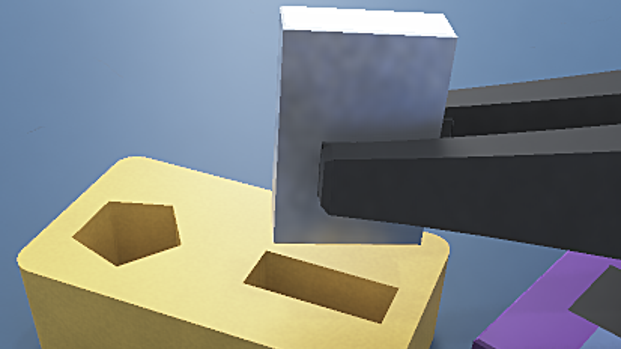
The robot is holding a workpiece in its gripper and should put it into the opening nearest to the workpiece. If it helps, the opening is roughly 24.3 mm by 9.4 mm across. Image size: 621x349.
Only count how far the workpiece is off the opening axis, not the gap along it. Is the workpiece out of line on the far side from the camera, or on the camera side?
On the far side from the camera, 2.5 mm.
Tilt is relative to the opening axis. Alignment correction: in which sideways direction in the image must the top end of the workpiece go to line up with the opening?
Left
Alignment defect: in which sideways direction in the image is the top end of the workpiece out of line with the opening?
Right
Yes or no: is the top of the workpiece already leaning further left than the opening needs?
no
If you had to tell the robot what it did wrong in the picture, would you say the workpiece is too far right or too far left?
I'd say it's too far right.
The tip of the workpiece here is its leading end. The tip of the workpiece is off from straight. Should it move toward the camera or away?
away
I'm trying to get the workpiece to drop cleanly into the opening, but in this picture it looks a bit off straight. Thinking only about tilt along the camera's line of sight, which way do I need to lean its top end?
Toward the camera
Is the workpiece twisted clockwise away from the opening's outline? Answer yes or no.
No
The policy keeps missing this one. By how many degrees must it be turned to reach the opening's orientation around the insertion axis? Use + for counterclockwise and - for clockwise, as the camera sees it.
-26°
